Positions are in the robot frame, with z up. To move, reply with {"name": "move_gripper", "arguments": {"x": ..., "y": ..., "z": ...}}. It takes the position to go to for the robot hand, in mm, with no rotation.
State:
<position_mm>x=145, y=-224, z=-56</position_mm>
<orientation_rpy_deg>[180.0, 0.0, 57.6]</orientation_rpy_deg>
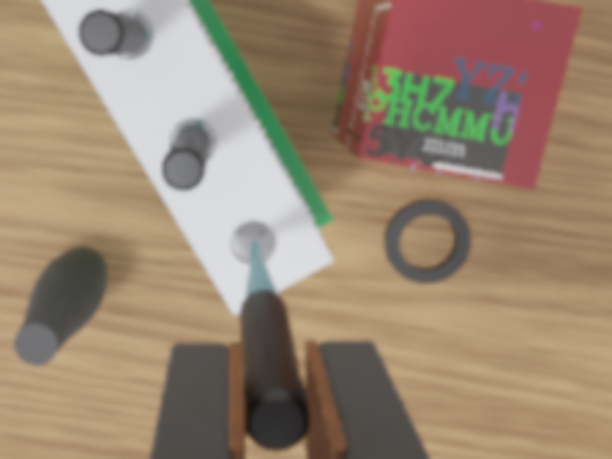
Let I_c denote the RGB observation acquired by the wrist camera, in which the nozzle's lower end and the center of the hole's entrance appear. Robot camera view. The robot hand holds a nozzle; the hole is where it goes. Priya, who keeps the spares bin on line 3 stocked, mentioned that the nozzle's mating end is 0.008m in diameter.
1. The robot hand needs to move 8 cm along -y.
{"name": "move_gripper", "arguments": {"x": 145, "y": -304, "z": -56}}
